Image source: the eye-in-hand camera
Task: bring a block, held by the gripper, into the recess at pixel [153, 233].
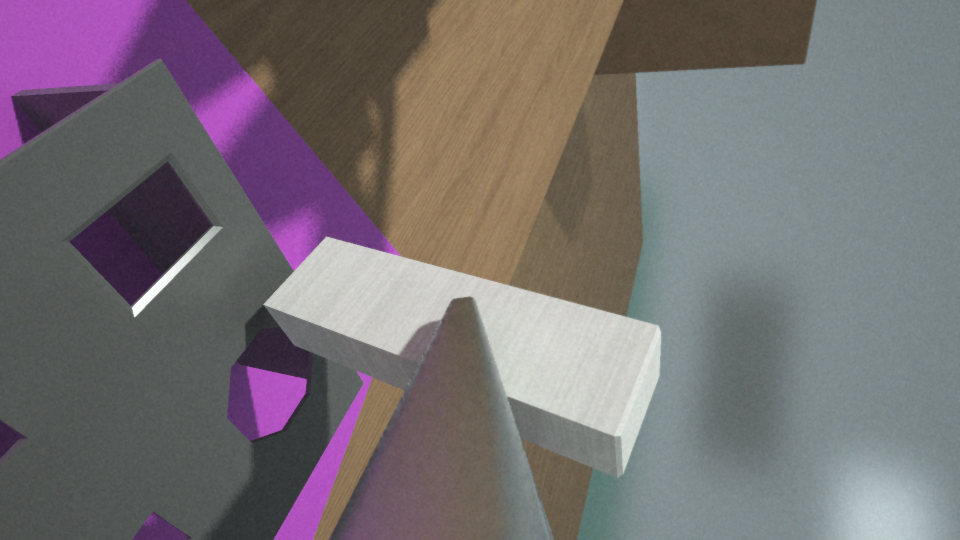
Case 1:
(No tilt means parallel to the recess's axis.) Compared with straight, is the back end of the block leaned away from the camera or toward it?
Toward the camera
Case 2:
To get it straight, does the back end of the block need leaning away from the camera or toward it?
Away from the camera
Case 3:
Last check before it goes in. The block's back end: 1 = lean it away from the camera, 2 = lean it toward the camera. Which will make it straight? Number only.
1
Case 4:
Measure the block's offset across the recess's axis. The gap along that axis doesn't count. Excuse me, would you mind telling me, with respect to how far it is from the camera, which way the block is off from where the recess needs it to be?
Too far from the camera
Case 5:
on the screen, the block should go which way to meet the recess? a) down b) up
b
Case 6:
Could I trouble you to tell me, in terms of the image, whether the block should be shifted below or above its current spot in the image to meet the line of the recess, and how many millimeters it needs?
Above, 8.6 mm
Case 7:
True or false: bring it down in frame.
False
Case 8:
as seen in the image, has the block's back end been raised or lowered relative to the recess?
it's been lowered.
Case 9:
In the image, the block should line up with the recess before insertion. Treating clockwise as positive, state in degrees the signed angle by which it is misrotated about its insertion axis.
-2°
